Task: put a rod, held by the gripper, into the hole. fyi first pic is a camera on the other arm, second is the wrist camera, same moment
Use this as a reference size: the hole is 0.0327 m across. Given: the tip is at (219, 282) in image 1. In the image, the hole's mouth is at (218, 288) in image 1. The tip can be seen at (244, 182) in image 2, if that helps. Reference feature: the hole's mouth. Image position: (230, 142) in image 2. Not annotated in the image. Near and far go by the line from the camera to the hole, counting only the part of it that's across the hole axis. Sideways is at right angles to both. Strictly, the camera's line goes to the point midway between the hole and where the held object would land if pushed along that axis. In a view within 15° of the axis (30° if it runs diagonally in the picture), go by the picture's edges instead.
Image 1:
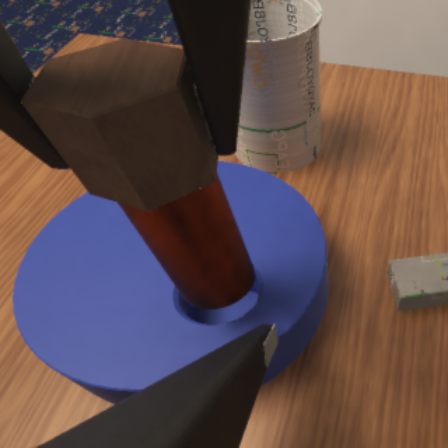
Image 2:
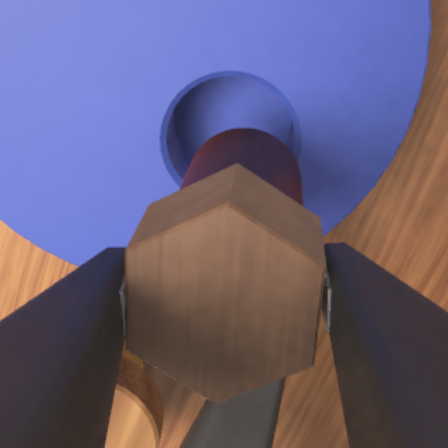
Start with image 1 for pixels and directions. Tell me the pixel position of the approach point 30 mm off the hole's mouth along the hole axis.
(192, 235)

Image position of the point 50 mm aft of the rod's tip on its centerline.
(154, 158)

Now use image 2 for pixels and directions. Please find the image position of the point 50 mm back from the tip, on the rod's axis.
(230, 262)

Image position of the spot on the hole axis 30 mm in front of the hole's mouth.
(227, 182)

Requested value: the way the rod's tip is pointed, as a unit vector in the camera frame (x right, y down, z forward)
[0.07, -0.40, 0.91]

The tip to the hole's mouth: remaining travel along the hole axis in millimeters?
11.4 mm

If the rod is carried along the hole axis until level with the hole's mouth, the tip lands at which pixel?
(244, 167)

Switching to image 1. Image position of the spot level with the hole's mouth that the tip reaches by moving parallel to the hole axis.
(228, 300)

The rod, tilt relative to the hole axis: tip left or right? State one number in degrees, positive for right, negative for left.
+2

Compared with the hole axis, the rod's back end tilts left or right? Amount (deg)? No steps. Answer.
left, 2°

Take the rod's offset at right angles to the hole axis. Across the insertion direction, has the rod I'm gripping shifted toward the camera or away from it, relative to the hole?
It has shifted toward the camera.

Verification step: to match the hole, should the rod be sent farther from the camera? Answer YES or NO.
YES

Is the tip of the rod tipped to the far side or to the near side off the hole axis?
near side

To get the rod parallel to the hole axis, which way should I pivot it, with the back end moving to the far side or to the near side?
near side

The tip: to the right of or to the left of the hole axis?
right

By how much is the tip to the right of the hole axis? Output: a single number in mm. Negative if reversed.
+1.4
